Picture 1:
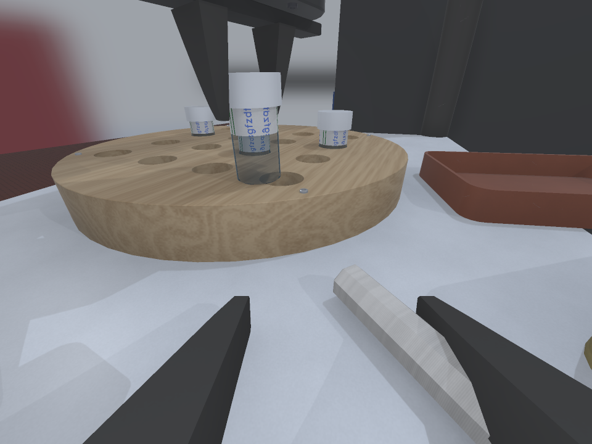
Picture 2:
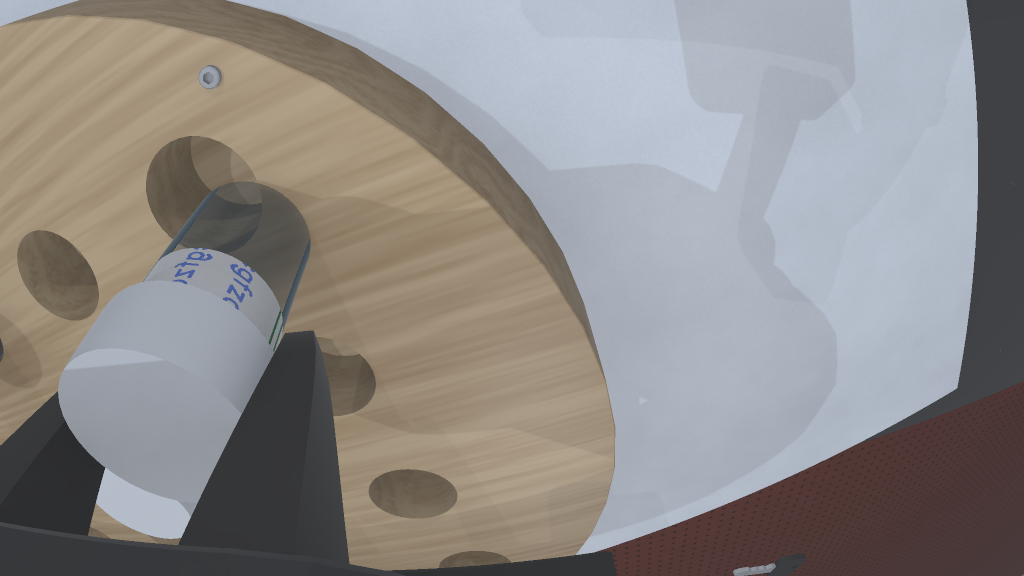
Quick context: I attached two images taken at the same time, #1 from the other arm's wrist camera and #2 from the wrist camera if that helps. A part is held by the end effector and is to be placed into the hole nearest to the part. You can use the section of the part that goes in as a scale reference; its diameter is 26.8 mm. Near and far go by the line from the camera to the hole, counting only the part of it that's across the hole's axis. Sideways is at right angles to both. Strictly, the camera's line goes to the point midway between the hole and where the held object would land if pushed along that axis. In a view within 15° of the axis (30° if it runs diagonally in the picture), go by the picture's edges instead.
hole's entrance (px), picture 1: (281, 178)
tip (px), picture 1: (259, 177)
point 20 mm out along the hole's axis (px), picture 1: (280, 145)
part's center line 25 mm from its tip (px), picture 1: (255, 136)
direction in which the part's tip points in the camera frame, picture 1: [0.02, 0.86, 0.50]
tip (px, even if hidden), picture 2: (252, 236)
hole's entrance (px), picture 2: (201, 198)
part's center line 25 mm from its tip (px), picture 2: (215, 305)
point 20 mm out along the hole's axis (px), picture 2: (162, 247)
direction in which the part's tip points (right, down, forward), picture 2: [-0.11, -0.56, 0.82]
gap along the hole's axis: 0.6 mm
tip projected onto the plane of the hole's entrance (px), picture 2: (252, 235)
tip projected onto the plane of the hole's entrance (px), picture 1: (259, 178)

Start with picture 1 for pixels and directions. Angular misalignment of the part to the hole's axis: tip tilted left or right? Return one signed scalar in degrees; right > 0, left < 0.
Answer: 1

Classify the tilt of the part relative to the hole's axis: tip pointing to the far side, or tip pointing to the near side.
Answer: far side

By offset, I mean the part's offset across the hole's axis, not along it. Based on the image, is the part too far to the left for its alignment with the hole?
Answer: Yes
